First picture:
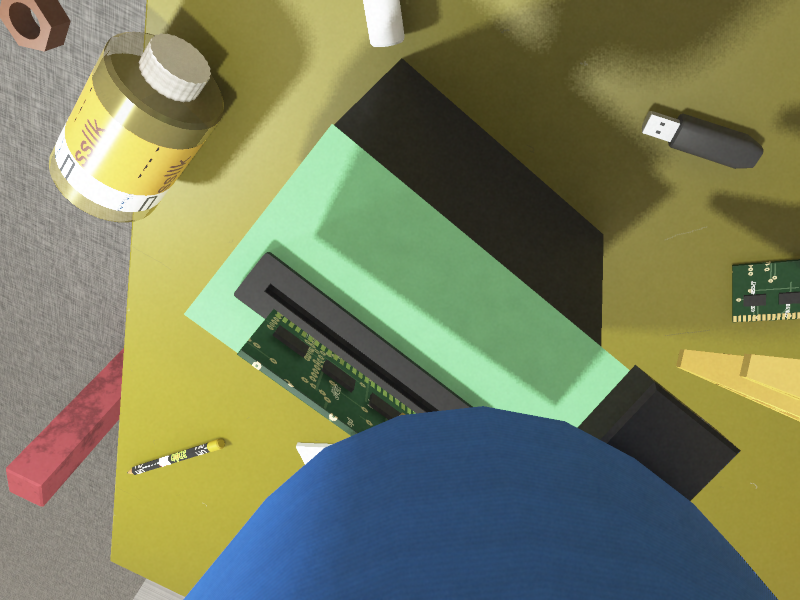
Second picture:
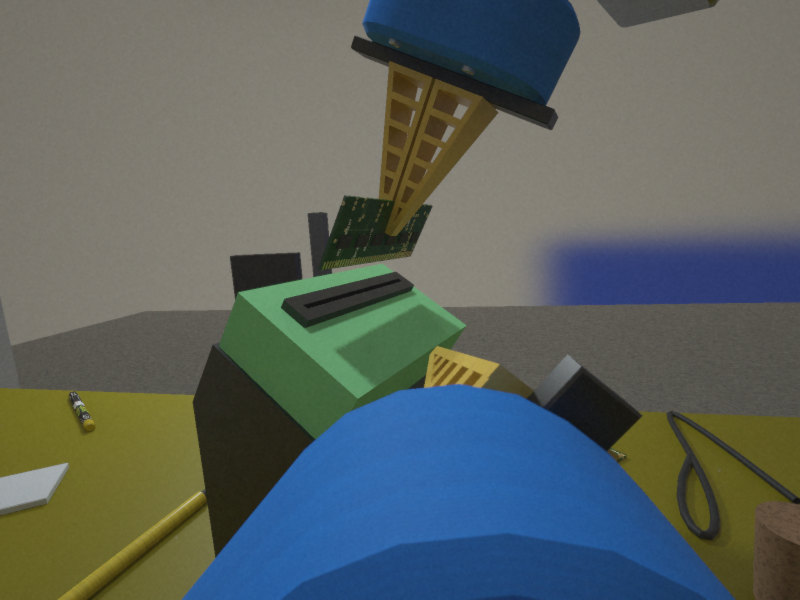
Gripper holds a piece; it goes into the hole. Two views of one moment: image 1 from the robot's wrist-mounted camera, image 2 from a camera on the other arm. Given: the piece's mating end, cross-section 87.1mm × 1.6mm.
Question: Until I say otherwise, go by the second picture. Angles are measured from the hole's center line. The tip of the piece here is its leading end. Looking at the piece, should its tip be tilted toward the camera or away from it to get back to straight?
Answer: away

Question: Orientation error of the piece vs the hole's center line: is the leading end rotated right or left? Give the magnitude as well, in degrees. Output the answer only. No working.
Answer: 4° right

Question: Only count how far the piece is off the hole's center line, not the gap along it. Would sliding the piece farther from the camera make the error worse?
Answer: No

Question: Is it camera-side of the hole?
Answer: Yes.

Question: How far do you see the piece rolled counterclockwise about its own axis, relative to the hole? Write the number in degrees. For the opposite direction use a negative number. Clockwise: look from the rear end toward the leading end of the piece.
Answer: 1

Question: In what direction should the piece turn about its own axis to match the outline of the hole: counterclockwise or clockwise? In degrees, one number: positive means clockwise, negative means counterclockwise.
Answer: 1
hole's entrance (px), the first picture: (388, 378)
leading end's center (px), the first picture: (405, 408)
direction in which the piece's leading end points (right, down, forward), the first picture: [0.00, -0.22, 0.98]
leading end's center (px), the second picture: (372, 261)
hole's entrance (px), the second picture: (361, 290)
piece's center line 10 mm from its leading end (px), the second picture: (379, 243)
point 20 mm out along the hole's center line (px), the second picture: (377, 259)
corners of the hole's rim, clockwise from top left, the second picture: (305, 304), (398, 278), (401, 281), (309, 307)
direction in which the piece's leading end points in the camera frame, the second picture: [-0.38, 0.86, 0.34]
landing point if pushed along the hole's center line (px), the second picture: (357, 292)
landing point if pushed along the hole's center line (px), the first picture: (399, 385)

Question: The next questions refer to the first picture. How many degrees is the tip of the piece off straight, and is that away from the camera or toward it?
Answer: 2°, toward the camera
